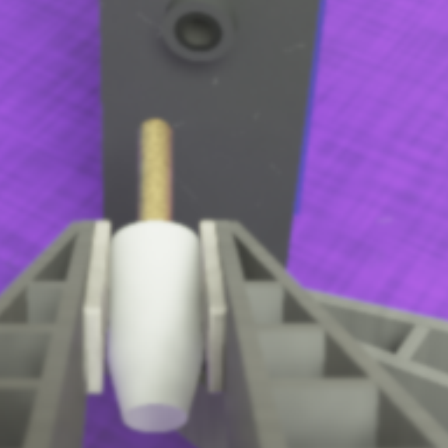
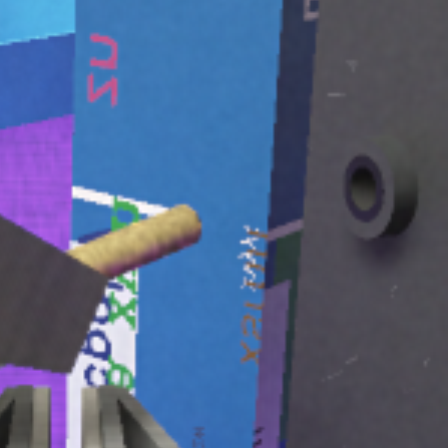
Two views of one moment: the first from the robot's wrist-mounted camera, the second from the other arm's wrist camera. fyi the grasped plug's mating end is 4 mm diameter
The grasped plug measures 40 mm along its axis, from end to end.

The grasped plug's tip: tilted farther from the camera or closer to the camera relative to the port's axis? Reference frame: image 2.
Farther
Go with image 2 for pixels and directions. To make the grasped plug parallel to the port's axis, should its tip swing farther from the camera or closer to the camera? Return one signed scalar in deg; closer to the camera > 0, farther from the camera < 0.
6
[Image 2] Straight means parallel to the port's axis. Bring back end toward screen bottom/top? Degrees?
Toward screen top, 13°
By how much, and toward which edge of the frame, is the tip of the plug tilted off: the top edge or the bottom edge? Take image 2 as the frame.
13° toward the top edge
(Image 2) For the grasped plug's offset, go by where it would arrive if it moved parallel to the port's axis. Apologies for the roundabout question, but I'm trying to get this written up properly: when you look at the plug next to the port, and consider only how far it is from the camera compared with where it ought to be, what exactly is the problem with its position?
It's too far from the camera
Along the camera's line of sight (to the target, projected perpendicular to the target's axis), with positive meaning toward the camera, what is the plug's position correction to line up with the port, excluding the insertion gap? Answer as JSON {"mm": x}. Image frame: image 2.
{"mm": 4}
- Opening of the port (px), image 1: (198, 32)
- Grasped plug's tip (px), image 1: (155, 126)
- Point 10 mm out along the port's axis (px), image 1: (187, 78)
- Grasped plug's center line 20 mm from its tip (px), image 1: (155, 261)
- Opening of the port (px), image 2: (363, 188)
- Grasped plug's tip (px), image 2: (192, 222)
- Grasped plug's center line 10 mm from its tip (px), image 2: (108, 257)
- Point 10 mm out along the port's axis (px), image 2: (276, 198)
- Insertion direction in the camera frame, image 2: [0.91, -0.13, 0.40]
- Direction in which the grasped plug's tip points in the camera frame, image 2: [0.81, -0.36, 0.46]
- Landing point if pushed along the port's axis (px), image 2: (344, 204)
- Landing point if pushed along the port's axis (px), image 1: (175, 43)
